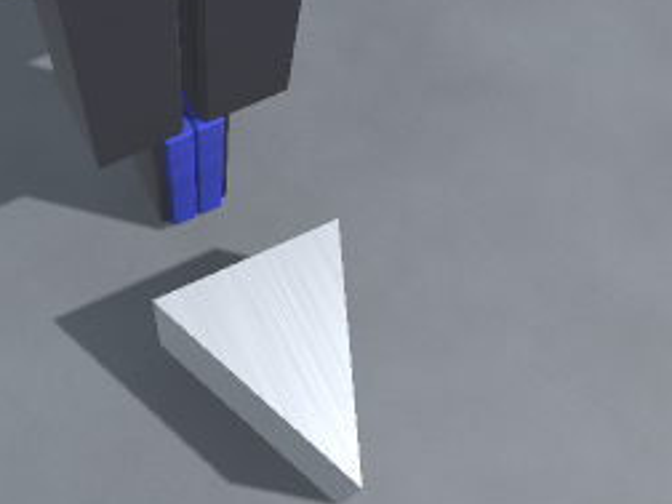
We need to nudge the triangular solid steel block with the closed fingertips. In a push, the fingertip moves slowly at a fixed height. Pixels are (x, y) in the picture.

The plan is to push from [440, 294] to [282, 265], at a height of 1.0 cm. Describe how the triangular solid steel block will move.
It slides, and turns counterclockwise by about 45° (seen from above).
